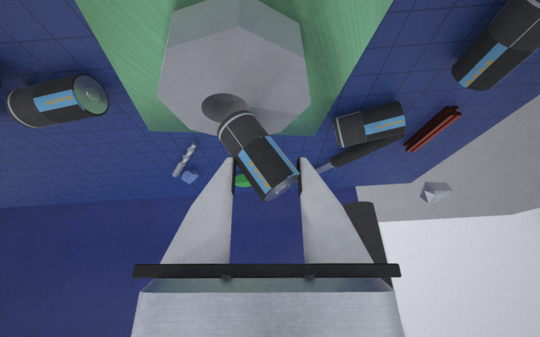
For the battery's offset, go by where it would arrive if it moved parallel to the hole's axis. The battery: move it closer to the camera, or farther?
Closer
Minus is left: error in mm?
6.0 mm
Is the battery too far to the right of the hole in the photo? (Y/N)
Y
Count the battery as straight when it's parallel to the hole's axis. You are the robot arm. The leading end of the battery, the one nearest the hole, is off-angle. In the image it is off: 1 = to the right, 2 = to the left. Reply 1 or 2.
2
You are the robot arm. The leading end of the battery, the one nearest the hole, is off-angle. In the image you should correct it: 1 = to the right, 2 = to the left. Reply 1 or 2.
1
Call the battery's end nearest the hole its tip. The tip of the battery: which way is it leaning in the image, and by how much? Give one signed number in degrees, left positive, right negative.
31°
